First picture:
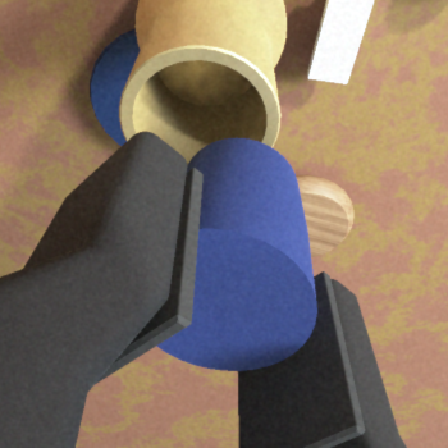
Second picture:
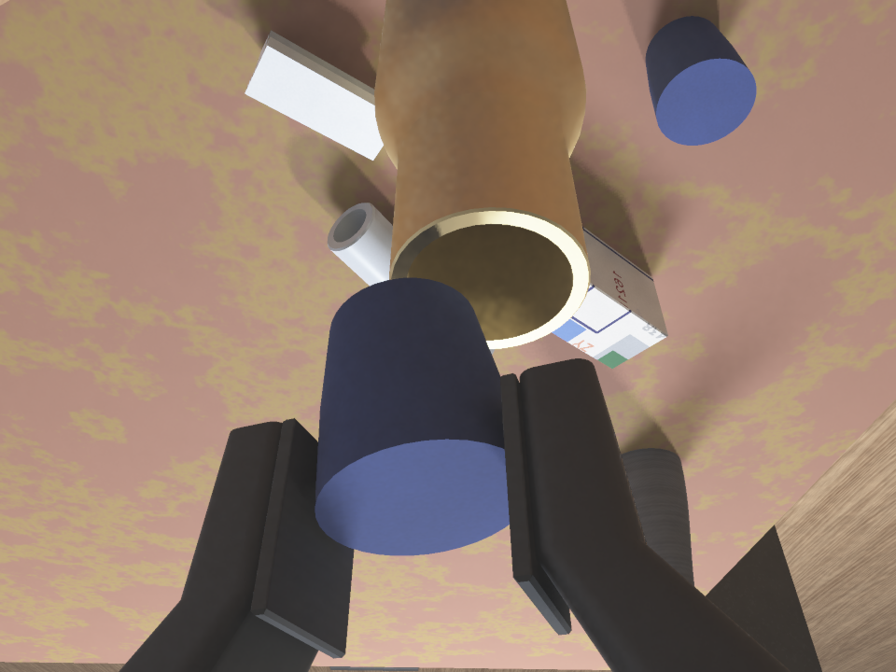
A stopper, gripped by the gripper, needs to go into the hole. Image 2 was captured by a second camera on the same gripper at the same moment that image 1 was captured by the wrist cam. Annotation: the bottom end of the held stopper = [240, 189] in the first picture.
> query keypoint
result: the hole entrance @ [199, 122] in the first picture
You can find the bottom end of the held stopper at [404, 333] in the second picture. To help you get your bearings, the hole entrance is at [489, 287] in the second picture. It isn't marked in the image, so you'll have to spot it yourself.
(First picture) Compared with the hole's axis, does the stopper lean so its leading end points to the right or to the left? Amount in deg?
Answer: 6.7° right

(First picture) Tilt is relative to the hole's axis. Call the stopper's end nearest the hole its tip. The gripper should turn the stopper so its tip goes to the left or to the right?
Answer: So the tip goes to the left.

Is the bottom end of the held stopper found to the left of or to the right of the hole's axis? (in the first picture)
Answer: right

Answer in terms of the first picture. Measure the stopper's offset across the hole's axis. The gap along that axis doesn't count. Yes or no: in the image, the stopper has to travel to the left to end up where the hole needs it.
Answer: Yes

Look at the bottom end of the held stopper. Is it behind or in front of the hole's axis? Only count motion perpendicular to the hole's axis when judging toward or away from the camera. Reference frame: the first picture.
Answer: behind

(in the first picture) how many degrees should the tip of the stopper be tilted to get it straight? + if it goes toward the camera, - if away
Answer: +5.5°

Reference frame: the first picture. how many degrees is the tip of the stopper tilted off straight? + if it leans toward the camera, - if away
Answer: -5.5°

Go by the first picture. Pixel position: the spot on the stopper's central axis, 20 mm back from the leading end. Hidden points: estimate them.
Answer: [228, 251]

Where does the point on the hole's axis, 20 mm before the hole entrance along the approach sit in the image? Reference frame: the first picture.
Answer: [192, 180]

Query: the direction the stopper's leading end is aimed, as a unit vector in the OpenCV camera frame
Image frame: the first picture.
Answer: [0.12, -0.46, 0.88]

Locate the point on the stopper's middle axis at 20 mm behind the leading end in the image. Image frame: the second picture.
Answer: [417, 429]

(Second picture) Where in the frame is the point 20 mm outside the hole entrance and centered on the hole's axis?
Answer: [494, 381]

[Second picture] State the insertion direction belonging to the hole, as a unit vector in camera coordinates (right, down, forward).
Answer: [0.00, -0.77, 0.64]

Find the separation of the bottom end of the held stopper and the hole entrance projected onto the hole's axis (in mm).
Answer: 8

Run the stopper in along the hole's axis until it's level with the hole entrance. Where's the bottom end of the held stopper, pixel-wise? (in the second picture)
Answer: [406, 299]

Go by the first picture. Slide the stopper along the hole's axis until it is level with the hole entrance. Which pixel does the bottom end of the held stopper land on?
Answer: [239, 167]
